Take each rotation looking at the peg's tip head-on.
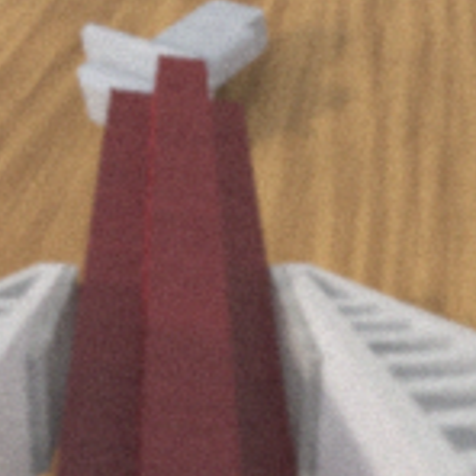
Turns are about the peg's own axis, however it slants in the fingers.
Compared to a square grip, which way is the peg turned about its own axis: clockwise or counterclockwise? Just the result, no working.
counterclockwise
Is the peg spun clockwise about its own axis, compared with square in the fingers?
no
